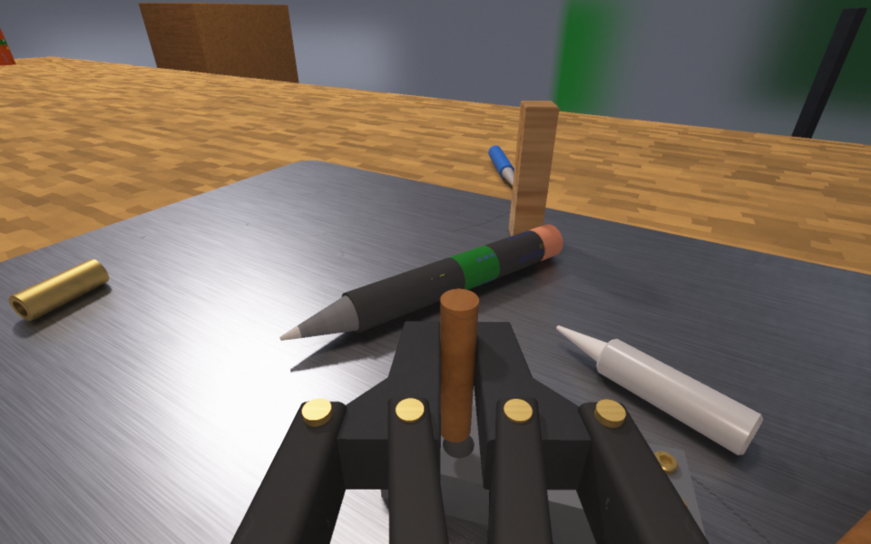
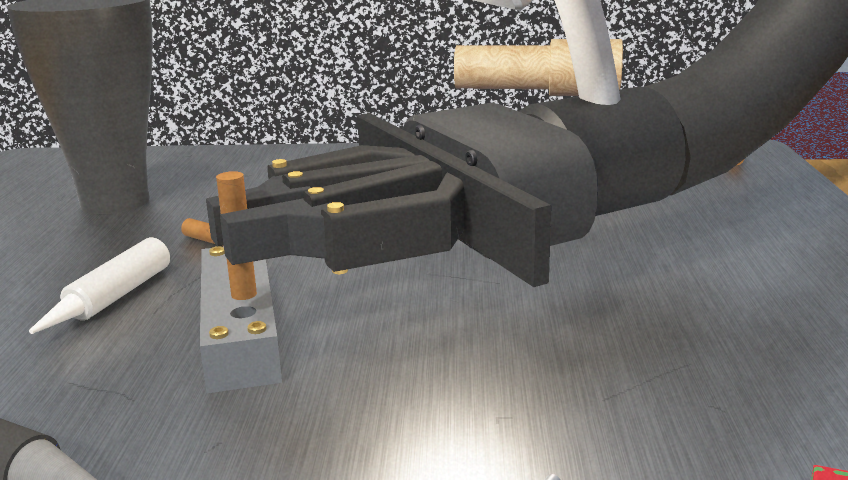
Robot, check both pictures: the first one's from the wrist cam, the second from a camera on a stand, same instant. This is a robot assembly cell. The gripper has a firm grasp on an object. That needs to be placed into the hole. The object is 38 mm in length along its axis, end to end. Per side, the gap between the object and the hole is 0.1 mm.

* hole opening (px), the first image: [458, 444]
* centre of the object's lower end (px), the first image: [454, 429]
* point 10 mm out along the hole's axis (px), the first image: [459, 416]
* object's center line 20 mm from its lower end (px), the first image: [457, 367]
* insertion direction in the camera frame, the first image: [-0.01, 0.86, 0.50]
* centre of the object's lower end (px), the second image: [244, 294]
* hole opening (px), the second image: [243, 312]
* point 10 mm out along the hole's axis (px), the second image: [239, 282]
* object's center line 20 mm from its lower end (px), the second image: [236, 233]
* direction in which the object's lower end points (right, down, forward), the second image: [0.03, 0.92, 0.39]
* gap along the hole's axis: 6.4 mm
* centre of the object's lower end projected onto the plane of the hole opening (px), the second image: [246, 313]
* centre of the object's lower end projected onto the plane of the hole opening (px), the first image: [454, 446]
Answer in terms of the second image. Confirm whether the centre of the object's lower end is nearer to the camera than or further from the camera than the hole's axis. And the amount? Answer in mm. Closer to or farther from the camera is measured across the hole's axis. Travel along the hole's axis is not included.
0.9 mm nearer
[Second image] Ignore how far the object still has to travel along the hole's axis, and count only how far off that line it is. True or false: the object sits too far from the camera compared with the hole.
False
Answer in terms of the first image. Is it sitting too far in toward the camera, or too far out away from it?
Too far in toward the camera
